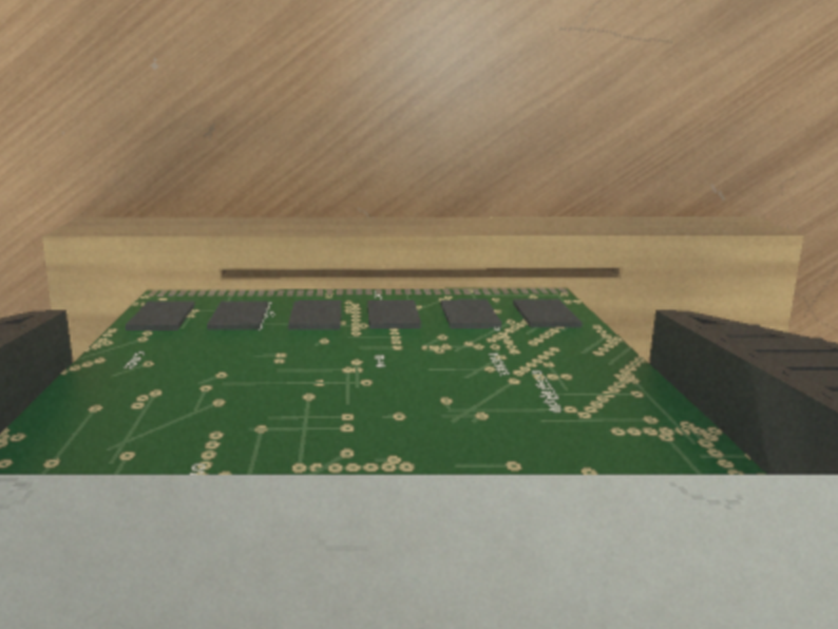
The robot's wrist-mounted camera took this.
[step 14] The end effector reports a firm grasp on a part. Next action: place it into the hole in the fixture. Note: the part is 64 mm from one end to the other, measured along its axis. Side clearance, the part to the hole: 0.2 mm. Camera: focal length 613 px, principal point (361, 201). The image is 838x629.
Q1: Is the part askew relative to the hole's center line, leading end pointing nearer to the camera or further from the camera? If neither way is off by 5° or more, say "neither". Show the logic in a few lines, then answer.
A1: Leading end at (357, 292)
50 mm back along its center line: (361, 420)
If it were straight, that would be at (358, 435)
The difference has a component of 14.2 px nearer to the camera
At about 6.96 px/mm, that's 14.2 / 6.96 = 2.0 mm
Its tail end leans asin(2.0 / 50) = 2° that way, so its leading end points further from the camera
Final answer: neither
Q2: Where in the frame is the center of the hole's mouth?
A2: (420, 273)
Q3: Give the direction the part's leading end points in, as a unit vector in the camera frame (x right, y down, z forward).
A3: [-0.02, -0.18, 0.98]
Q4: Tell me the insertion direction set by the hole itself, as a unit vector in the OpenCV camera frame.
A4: [-0.01, -0.22, 0.97]
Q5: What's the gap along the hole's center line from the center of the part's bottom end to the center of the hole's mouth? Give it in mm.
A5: 7.7 mm
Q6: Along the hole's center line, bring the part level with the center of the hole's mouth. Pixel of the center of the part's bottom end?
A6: (357, 279)
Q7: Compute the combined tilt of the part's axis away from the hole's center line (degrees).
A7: 2
